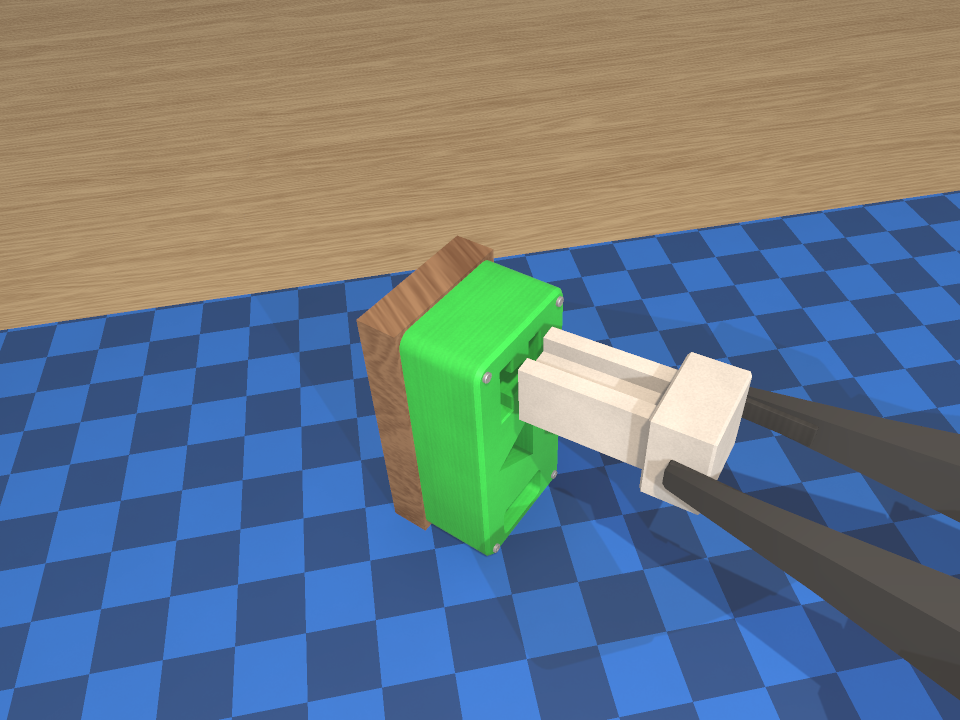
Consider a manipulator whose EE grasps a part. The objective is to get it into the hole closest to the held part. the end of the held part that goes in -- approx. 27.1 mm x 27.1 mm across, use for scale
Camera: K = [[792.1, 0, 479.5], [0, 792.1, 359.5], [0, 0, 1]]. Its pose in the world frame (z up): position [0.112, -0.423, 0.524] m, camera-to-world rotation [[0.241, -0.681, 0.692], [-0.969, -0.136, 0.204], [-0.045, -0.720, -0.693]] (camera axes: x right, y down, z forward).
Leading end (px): [535, 373]
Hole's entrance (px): [521, 376]
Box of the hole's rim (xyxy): [500, 333, 540, 419]
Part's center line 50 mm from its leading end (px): [657, 418]
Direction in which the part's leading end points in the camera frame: [-0.86, -0.32, 0.40]
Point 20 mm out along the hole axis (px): [564, 396]
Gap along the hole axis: 6.4 mm
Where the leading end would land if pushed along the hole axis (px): [521, 367]
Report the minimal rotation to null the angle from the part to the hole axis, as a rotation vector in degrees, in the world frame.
[0, 0, -4]
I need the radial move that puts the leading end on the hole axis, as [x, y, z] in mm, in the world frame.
[-0.4, 0.2, -5.0]
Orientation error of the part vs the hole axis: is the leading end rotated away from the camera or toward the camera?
Toward
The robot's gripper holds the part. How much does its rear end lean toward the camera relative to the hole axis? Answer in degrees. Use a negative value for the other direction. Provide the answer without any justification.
-2
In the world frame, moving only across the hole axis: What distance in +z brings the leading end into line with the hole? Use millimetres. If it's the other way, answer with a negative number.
-5.0
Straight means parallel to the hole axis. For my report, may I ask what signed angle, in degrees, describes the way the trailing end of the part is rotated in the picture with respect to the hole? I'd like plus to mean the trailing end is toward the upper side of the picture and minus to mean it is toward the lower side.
+3°
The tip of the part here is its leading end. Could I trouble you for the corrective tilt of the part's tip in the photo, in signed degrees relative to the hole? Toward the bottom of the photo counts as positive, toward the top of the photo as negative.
-3°
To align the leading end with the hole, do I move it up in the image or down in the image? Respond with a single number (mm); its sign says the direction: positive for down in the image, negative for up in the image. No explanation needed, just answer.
3.6
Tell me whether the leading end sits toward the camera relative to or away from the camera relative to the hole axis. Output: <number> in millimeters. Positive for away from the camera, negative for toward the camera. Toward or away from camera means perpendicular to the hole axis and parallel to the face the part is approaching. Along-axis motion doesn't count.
-3.5
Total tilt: 4°
